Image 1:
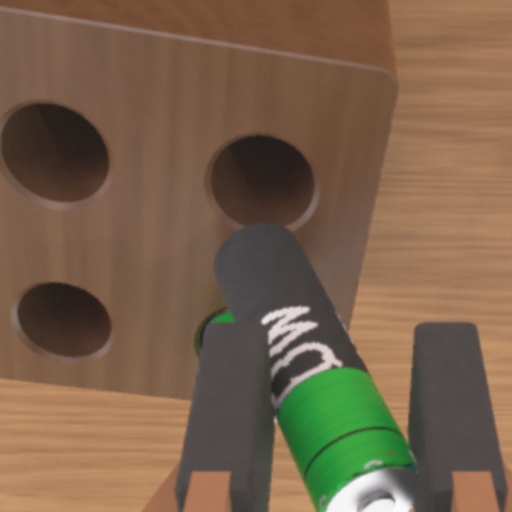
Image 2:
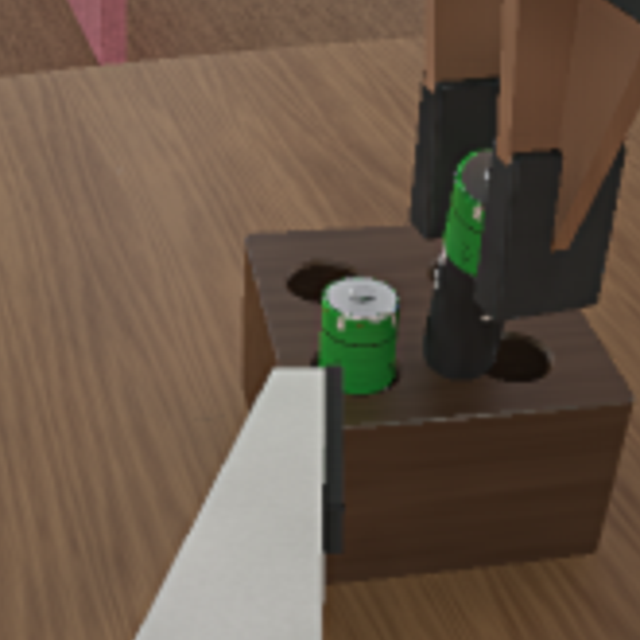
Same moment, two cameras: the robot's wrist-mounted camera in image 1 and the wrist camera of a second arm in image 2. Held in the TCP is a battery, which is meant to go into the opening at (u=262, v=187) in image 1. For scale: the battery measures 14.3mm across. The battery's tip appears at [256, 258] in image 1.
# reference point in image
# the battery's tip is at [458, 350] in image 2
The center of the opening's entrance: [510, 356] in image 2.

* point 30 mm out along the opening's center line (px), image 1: [246, 300]
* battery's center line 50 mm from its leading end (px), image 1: [374, 502]
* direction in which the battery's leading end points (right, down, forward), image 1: [-0.35, -0.71, 0.62]
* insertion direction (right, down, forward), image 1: [0.00, -0.66, 0.75]
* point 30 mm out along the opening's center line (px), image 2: [531, 222]
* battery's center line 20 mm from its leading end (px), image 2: [473, 289]
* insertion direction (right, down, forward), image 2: [-0.05, 0.82, 0.56]
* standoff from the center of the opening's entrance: 2.5 mm
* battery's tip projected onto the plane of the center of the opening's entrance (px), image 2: [457, 361]
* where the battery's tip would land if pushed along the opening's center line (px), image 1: [257, 250]
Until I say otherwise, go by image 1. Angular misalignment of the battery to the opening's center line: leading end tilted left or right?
left
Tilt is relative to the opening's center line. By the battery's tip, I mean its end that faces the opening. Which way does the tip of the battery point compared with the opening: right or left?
Left
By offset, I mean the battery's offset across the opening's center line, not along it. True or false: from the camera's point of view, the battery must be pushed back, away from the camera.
False
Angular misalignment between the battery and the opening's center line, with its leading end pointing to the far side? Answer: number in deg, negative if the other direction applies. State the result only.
-3
